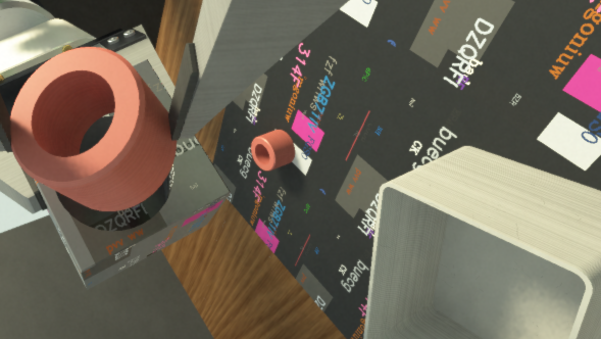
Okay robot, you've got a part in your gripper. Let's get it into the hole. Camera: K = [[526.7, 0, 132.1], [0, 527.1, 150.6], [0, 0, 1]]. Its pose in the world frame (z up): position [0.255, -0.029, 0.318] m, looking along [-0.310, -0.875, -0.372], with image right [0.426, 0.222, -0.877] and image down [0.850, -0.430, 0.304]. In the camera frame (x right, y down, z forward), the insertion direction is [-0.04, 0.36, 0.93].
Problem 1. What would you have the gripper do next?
Swing the part's rear end 23 degrees right, pivoting on its leading end. Move the part 2.1 mm toward the camera. Then slide it straight in.
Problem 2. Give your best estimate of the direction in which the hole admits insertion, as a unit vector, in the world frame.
[0.00, -0.98, -0.20]
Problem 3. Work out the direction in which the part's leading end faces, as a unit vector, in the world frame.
[0.15, -0.83, -0.54]
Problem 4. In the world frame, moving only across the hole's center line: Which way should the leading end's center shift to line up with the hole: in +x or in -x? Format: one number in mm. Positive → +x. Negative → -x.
1.8
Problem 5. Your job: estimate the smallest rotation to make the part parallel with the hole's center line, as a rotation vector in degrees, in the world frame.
[-22, 2, -9]
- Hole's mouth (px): (113, 171)
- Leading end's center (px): (114, 148)
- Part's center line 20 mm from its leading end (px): (81, 120)
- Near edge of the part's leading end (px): (113, 211)
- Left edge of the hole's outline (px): (52, 169)
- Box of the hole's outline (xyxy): [52, 116, 173, 230]
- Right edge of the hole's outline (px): (173, 172)
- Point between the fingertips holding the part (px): (92, 133)
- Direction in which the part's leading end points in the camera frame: [0.36, 0.32, 0.88]
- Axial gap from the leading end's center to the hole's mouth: 12.7 mm
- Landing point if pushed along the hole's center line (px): (114, 164)
